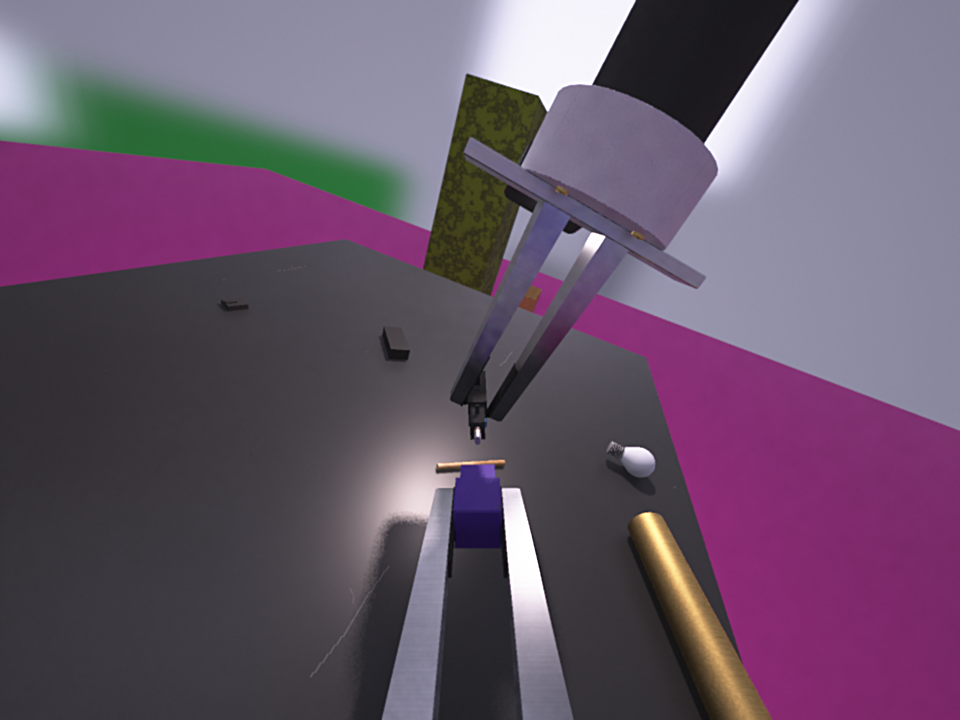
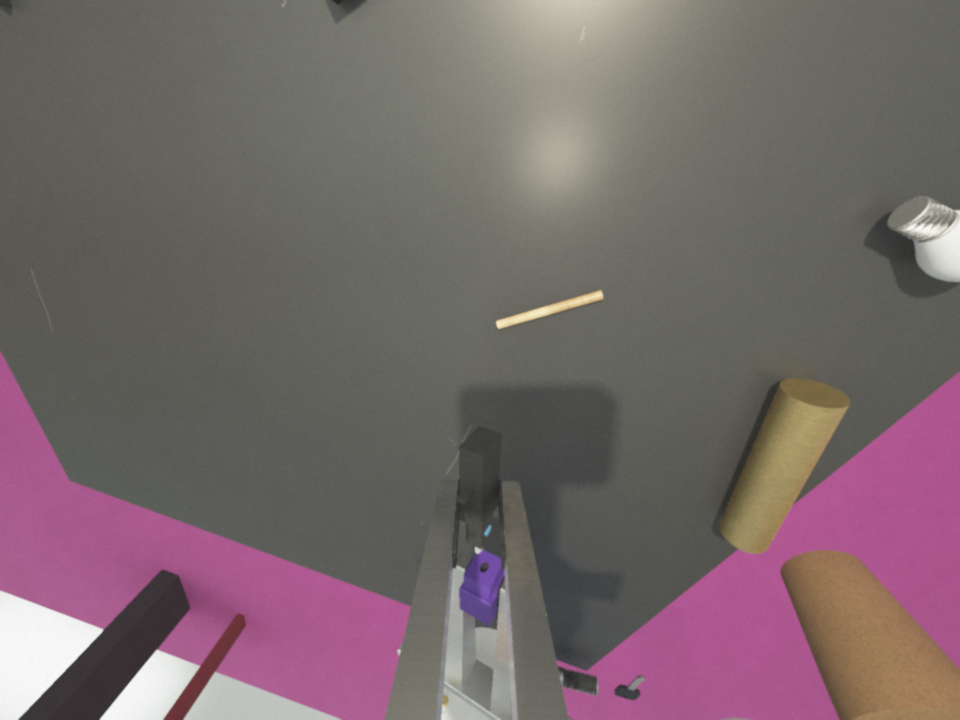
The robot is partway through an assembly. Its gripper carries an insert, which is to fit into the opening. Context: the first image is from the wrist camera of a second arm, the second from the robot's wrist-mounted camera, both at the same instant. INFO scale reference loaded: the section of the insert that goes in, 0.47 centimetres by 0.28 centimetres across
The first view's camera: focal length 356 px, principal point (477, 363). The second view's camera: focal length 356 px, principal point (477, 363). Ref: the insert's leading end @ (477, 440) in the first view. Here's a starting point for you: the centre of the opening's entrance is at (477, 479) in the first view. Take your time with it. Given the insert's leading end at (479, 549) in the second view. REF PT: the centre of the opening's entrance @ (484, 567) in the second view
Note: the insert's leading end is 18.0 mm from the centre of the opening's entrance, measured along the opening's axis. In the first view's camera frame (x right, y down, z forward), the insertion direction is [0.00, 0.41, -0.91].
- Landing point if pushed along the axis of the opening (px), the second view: (478, 577)
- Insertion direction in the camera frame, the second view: [-0.01, 0.90, 0.43]
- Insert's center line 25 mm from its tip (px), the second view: (479, 504)
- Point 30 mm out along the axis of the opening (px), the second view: (485, 519)
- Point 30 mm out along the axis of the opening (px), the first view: (477, 434)
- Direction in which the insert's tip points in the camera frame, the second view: [-0.01, 0.90, 0.43]

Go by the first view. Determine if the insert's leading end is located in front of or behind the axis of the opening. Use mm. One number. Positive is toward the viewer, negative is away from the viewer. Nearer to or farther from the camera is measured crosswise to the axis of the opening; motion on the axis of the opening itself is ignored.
5.2

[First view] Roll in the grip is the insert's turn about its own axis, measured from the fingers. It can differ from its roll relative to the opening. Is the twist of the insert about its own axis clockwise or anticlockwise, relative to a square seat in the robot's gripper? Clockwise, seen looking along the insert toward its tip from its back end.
Clockwise
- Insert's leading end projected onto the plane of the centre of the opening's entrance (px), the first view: (477, 469)
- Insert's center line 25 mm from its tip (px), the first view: (477, 410)

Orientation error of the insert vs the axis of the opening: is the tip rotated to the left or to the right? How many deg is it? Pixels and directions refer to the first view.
0°
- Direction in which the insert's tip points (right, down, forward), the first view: [0.00, 0.41, -0.91]
